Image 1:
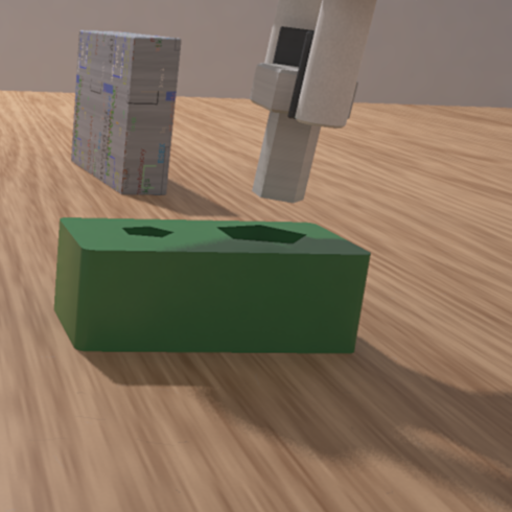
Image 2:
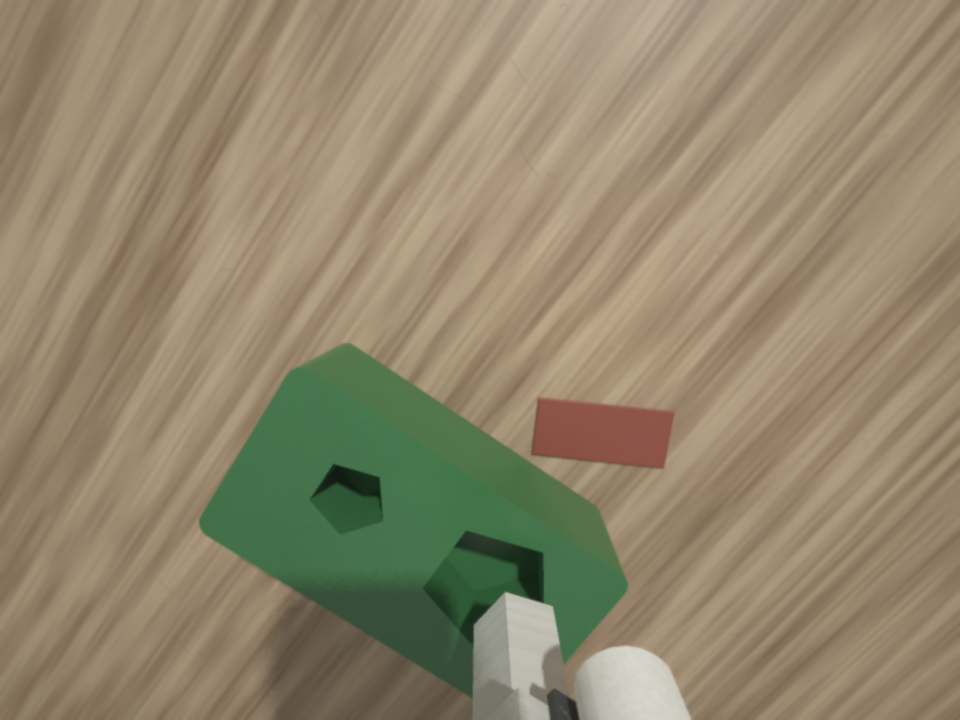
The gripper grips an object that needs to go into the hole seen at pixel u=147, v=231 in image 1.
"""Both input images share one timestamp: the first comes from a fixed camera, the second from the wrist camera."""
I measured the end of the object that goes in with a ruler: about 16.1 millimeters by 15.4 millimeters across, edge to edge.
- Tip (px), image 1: (277, 196)
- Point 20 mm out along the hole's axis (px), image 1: (153, 167)
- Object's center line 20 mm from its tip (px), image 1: (292, 133)
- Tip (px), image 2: (516, 626)
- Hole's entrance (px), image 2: (349, 499)
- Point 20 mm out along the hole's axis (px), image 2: (314, 553)
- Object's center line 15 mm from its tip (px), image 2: (522, 695)
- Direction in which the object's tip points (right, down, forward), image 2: [0.00, -0.28, 0.96]
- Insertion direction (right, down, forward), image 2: [0.04, -0.20, 0.98]
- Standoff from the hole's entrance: 11.2 mm
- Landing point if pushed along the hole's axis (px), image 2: (515, 589)
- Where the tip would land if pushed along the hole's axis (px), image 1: (272, 231)
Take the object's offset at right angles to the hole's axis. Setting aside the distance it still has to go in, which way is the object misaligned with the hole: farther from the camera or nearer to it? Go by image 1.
Farther
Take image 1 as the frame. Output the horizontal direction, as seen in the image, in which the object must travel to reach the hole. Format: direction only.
left
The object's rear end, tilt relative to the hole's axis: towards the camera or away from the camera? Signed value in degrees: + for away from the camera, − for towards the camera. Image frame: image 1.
-0.8
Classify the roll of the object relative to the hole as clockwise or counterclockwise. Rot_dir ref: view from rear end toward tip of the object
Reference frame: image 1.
Clockwise
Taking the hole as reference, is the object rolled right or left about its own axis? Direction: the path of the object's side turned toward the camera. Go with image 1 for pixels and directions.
Left
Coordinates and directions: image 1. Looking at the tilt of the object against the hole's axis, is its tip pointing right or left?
Left
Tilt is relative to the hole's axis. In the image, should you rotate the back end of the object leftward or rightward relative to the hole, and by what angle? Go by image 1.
Leftward, 5.2°
